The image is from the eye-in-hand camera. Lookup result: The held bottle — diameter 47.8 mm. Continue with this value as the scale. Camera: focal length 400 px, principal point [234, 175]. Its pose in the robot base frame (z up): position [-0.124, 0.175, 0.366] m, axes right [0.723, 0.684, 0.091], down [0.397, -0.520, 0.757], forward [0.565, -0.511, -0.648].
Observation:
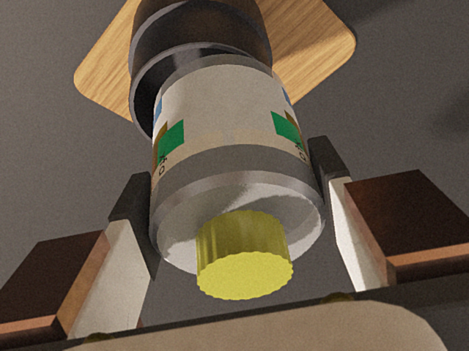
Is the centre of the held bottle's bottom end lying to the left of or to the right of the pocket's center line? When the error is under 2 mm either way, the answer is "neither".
Right

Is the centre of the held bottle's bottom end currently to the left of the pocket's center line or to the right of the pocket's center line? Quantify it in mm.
Right, 6.4 mm

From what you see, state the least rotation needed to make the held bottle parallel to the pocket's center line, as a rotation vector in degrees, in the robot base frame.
[2, 1, 0]

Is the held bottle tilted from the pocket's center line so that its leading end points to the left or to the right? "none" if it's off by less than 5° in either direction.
none

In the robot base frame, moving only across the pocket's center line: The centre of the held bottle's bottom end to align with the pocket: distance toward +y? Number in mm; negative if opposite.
-4.1

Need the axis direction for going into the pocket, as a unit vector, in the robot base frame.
[0.00, 0.00, -1.00]

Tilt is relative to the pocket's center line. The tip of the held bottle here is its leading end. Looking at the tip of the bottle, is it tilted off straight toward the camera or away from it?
Away

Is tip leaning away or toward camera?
away

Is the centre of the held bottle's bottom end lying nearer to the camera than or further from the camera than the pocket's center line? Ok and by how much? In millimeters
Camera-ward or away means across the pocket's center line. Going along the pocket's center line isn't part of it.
Further, 0.6 mm
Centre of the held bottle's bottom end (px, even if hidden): [222, 110]
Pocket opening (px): [204, 109]
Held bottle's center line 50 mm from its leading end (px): [238, 223]
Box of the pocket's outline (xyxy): [133, 47, 272, 156]
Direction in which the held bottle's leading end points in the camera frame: [-0.11, -0.73, 0.67]
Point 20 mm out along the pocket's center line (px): [206, 148]
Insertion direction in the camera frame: [-0.09, -0.76, 0.65]

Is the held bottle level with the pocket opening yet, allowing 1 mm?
Yes
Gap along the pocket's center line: 1.0 mm
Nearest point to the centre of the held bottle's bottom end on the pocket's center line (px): [204, 111]
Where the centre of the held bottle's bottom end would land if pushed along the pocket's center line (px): [222, 109]
